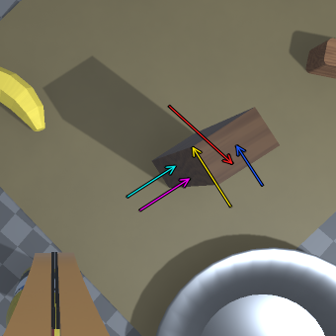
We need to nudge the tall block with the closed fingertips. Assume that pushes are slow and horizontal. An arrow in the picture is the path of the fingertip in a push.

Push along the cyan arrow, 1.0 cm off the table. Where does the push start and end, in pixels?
From [127, 196] to [174, 166]

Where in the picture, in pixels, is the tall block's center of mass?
[204, 154]

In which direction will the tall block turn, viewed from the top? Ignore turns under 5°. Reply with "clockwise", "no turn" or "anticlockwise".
no turn
